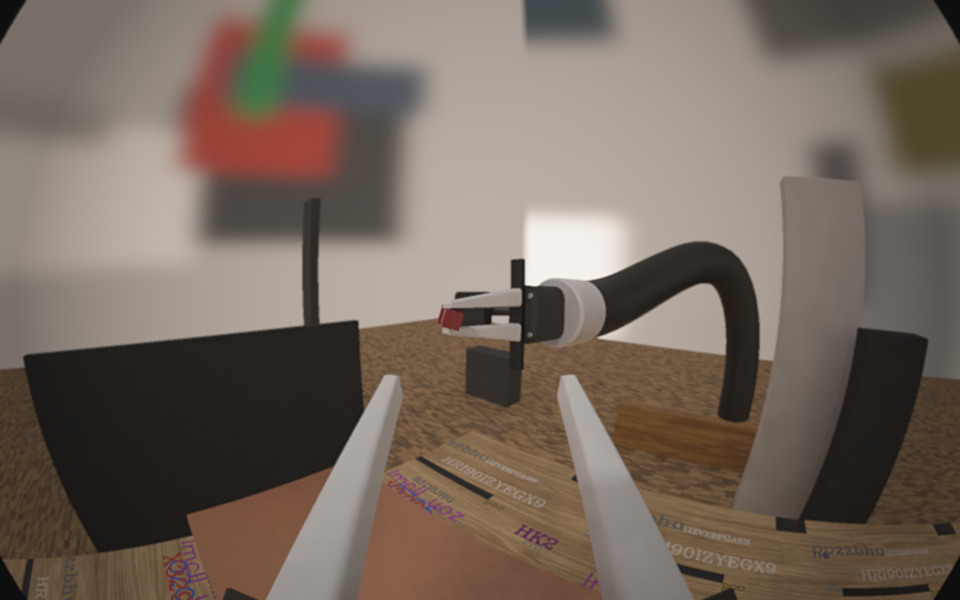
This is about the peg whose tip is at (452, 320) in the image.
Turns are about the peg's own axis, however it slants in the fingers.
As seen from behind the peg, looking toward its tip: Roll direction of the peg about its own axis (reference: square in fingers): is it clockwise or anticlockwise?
anticlockwise
